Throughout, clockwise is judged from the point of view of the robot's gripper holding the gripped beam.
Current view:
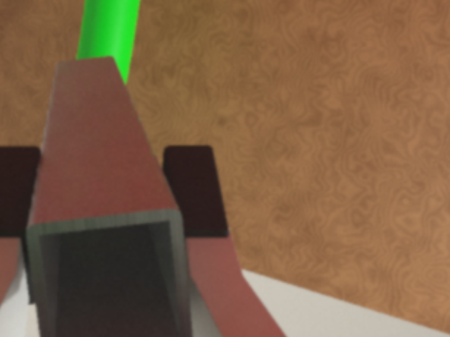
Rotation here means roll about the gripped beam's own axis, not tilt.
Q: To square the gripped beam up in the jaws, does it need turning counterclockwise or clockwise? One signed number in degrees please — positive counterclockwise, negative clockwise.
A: -6
